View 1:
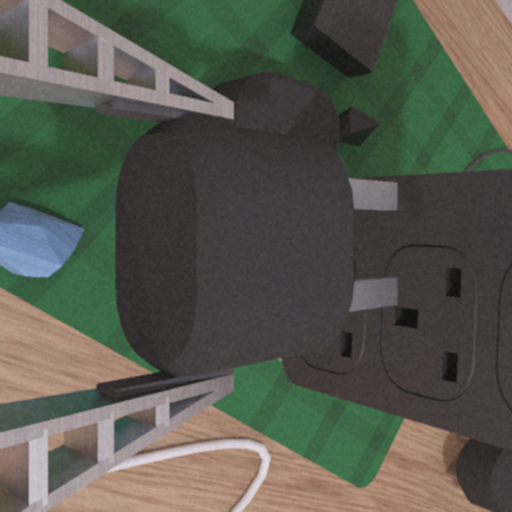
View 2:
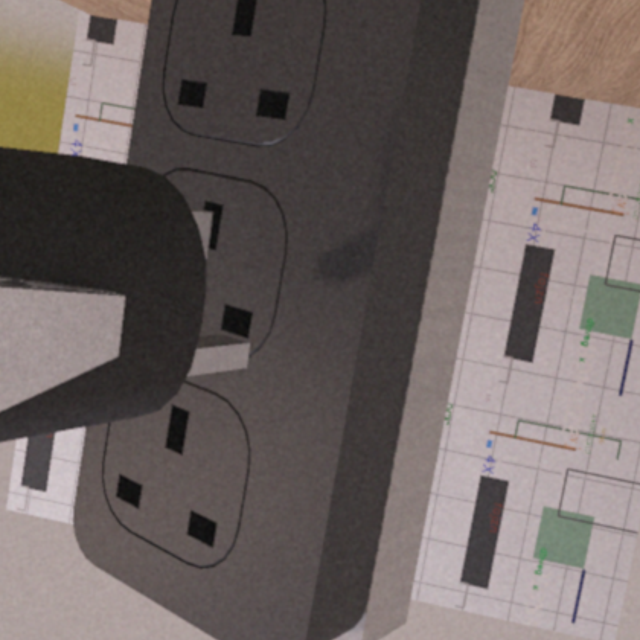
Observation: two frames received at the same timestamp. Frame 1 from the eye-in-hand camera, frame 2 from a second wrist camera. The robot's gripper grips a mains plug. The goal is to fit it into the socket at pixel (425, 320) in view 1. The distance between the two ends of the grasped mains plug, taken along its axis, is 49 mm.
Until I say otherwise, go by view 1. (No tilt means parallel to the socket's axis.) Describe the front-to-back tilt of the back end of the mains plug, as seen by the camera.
Leaning toward the camera
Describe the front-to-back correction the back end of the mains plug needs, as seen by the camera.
Leaning away from the camera
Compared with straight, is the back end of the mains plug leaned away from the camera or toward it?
Toward the camera
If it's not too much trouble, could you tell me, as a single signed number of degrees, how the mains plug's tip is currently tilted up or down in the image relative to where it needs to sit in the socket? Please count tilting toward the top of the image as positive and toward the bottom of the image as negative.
+3°
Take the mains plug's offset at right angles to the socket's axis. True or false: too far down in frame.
False
